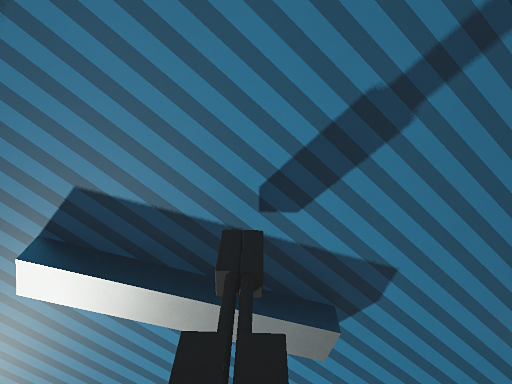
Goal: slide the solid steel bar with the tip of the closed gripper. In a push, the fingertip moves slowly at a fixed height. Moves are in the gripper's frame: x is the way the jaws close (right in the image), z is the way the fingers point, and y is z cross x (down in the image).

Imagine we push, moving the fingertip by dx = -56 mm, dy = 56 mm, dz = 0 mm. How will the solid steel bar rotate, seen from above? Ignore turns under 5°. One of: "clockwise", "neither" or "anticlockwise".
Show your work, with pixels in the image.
The push goes from (242, 242) to (139, 324).
In the image, it goes mostly left.
The center of mass is at (186, 300).
The push's line passes above the center of mass.
Pushing left, above the center of mass, turns it counterclockwise.
Answer: anticlockwise

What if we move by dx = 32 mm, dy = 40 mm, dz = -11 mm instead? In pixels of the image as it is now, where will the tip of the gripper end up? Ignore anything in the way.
(306, 323)
